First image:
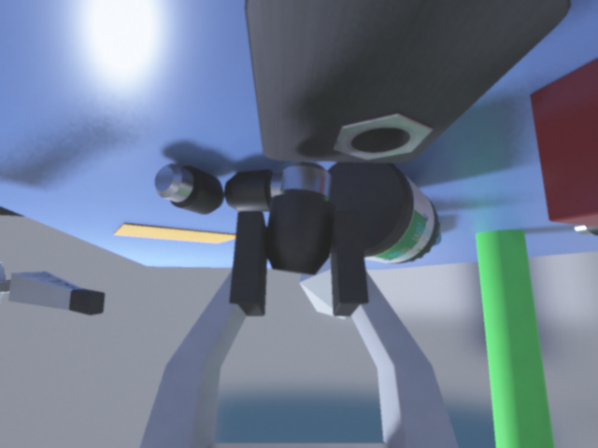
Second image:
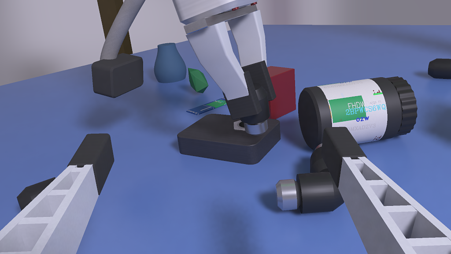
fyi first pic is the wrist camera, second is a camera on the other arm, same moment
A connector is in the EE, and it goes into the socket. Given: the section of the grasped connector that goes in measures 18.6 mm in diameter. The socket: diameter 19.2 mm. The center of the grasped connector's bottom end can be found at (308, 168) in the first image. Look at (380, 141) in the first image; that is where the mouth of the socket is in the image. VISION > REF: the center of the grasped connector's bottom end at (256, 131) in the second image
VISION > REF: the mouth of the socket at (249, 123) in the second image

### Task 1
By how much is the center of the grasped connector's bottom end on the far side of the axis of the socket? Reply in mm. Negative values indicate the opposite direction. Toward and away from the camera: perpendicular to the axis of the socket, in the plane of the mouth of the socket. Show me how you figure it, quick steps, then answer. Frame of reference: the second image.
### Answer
The second image: tip at (256, 131), socket at (249, 123)
The first image: tip at (308, 168), socket at (380, 141)
Let g be the gap along the axis, d the offset away from the second image's camera, and s the offset to the right in the second image
s ≈ 5.5 mm
In the second image it looks -6.7 mm out along the axis: 0.93 g + 0.36 d = -6.7
In the first image it looks -26.7 mm across the axis (right is positive): 0.99 d + 0.14 s = -26.7
Solving: g = 3.5 mm, d = -27.7 mm
=> -27.7
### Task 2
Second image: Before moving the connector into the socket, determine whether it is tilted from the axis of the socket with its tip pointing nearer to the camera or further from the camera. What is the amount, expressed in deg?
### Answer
8° further
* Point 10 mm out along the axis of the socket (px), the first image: (381, 169)
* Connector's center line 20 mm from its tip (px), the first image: (301, 219)
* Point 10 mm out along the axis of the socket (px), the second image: (248, 113)
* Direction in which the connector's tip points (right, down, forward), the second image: [0.15, 0.87, 0.47]
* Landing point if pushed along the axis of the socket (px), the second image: (257, 135)
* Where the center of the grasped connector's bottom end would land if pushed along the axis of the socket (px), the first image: (308, 159)
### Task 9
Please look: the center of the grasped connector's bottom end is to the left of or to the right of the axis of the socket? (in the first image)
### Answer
Left
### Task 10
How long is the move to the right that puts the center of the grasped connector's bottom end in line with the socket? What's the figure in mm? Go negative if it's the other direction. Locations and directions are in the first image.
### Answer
25.3
